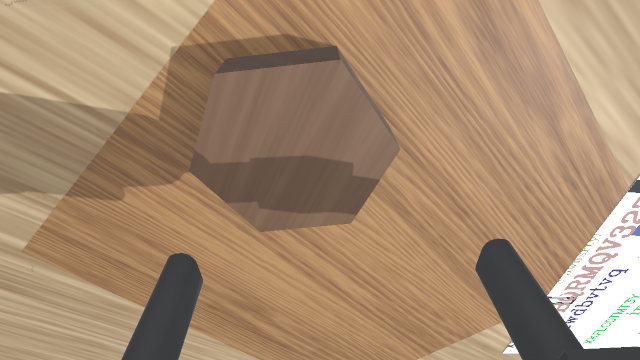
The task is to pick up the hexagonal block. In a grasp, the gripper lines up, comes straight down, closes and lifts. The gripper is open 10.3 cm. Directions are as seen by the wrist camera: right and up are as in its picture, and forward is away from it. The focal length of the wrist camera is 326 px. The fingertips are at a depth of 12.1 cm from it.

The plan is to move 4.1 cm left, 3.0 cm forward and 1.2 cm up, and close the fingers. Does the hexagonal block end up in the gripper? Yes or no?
No

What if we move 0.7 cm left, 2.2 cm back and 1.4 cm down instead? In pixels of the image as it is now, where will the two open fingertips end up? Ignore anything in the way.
[151, 333] and [489, 317]

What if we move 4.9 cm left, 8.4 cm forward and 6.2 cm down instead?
[172, 329] and [335, 322]
